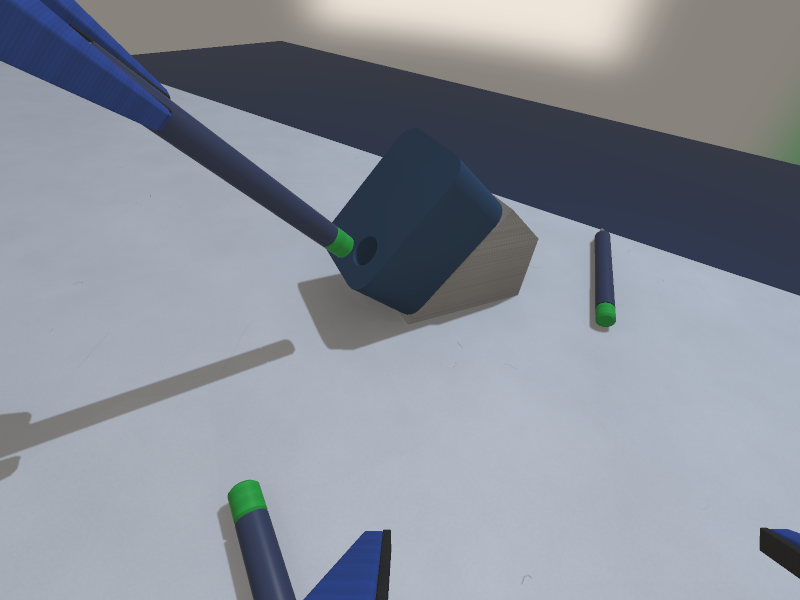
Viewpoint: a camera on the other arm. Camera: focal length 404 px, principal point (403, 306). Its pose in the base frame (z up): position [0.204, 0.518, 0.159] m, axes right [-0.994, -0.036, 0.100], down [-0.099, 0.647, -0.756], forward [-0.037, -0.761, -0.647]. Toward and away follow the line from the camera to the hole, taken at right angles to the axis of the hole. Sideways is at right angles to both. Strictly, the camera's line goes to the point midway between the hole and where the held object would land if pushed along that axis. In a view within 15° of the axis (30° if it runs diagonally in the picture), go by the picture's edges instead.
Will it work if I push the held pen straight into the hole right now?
No. Swing the held pen's tail end 5° toward the bottom of the picture and 5° further from the camera, pivoting on its leading end. Move the held pen 3 mm toward the top of the picture and 5 mm further from the camera. Then slide it straight in.
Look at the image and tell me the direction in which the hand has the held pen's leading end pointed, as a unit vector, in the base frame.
[-0.59, -0.39, -0.71]
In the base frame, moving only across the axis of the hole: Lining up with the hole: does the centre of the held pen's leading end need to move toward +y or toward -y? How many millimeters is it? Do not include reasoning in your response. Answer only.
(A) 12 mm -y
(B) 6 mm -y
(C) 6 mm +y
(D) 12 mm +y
B
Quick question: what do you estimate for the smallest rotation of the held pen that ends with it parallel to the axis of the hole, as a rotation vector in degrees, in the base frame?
[-1, 6, -3]
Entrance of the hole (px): (364, 250)
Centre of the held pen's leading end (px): (345, 248)
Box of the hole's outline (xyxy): [353, 236, 376, 265]
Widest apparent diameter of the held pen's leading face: 18 px
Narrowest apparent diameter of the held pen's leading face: 12 px
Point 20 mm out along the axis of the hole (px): (328, 228)
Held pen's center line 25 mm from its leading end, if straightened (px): (292, 217)
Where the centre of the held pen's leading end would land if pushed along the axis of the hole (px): (368, 261)
